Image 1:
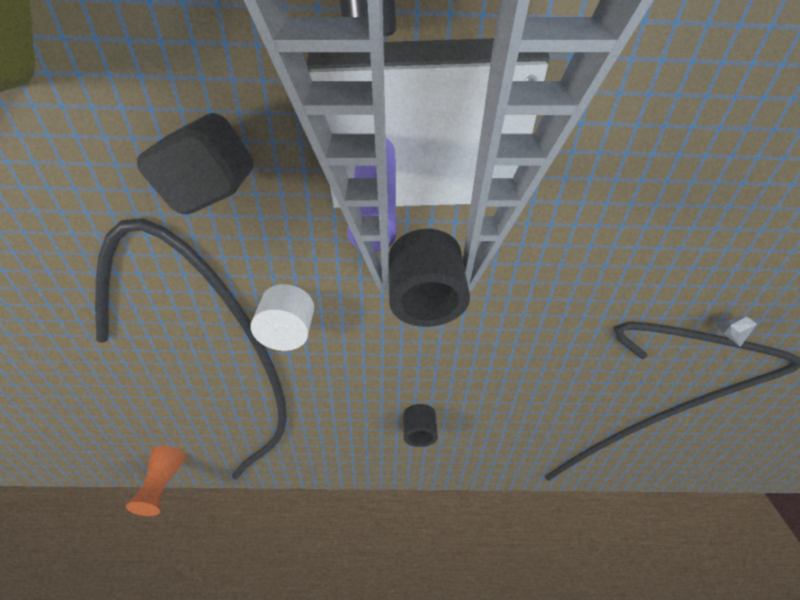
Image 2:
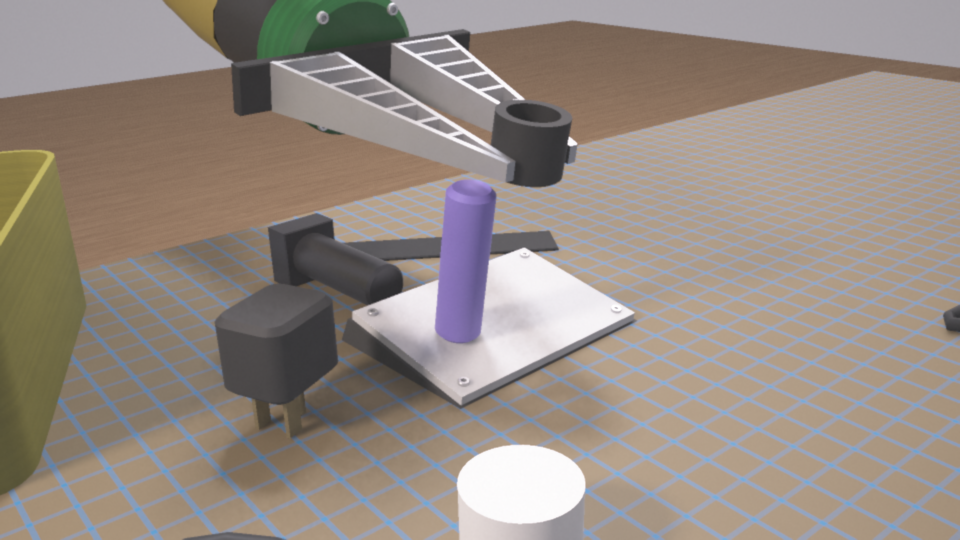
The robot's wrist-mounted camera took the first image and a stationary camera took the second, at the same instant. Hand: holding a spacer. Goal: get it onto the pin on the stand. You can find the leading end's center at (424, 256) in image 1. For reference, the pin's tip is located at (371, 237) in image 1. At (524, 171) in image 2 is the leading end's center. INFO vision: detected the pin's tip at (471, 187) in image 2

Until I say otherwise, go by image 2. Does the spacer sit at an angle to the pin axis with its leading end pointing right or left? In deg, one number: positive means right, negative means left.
-1

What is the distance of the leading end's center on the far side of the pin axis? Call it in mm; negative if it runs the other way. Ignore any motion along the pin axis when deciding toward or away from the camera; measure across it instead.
+9

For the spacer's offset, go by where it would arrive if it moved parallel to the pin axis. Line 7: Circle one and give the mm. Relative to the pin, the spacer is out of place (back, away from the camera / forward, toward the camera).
Back, away from the camera, 9 mm

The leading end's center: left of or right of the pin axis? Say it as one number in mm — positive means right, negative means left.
+18

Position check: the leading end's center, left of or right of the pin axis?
right

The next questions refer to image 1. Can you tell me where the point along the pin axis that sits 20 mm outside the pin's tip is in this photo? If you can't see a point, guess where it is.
(369, 277)

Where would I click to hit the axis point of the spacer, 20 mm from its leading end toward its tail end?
(429, 298)

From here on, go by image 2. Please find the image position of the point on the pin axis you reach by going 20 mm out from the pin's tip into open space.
(477, 133)

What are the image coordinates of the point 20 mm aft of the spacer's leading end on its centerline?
(532, 117)

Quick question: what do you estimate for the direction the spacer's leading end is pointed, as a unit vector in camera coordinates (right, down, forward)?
[-0.11, 0.87, 0.49]

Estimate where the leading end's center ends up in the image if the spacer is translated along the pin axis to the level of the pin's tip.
(523, 182)

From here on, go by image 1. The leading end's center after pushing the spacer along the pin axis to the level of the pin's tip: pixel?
(424, 249)
